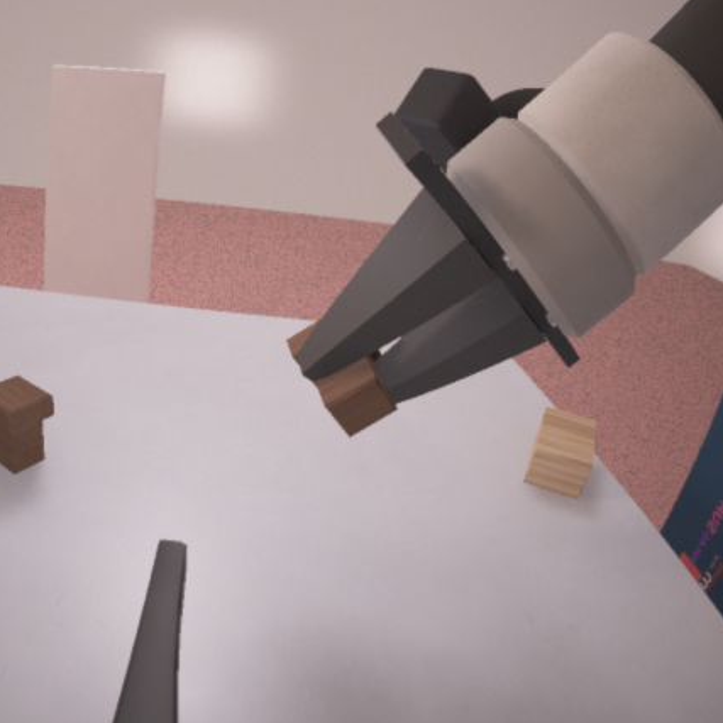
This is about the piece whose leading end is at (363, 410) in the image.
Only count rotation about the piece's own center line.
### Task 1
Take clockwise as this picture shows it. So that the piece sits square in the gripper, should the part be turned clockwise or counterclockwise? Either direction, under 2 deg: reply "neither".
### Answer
Counterclockwise

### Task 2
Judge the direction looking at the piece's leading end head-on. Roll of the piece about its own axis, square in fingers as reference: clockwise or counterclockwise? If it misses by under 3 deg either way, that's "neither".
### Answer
Clockwise

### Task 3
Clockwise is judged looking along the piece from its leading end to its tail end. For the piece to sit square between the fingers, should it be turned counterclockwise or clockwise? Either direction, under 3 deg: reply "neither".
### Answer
Counterclockwise
